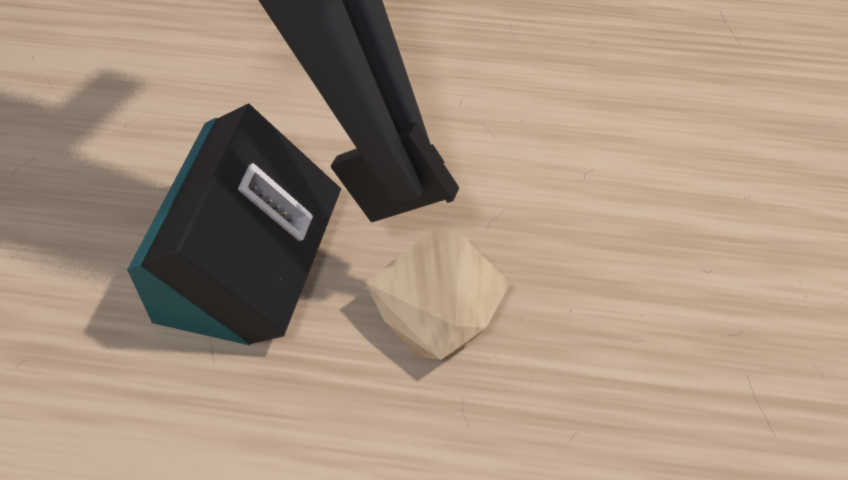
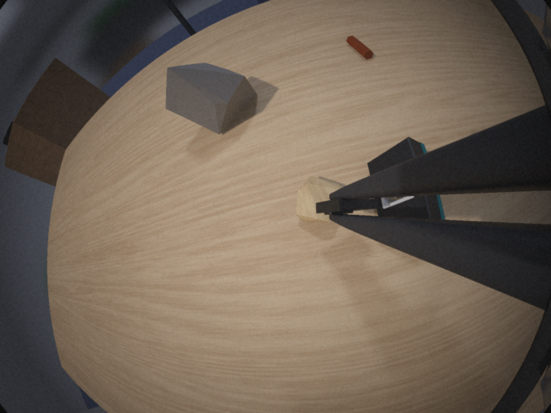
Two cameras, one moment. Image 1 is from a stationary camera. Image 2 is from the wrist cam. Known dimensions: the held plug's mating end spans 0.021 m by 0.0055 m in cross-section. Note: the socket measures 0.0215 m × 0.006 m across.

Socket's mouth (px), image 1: (278, 202)
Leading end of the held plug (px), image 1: (353, 189)
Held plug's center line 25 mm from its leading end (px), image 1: (425, 165)
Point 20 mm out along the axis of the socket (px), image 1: (326, 184)
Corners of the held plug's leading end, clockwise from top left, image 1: (336, 154), (377, 211), (370, 223), (329, 166)
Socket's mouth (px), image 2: (396, 196)
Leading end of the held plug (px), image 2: (366, 205)
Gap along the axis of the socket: 21 mm
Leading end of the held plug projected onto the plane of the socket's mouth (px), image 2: (387, 206)
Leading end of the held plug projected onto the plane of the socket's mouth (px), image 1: (303, 207)
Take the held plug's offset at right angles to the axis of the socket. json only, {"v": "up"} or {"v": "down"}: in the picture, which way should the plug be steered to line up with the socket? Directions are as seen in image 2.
{"v": "up"}
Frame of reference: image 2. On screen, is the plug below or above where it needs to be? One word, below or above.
below
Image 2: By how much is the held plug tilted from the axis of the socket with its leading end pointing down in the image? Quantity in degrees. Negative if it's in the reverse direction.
-4.4
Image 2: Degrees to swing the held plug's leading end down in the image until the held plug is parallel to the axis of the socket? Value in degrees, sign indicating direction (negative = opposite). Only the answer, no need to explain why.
4.4
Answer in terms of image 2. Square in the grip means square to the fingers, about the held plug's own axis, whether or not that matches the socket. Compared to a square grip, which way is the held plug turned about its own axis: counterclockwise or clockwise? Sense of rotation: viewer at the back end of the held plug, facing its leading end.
Counterclockwise
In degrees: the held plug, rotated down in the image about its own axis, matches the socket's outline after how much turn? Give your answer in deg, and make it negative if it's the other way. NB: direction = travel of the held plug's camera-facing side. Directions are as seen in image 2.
-11.3
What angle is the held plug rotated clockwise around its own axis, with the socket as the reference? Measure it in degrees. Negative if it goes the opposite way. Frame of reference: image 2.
11.3
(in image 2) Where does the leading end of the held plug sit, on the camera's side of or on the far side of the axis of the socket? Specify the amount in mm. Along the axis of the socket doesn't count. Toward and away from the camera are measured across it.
Far side, 6 mm
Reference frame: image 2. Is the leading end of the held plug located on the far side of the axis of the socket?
Yes
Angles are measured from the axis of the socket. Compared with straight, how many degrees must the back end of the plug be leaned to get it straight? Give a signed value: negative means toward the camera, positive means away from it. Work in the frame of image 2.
-1.8°
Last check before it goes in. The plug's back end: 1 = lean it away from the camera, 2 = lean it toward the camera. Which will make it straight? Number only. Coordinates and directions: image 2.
2
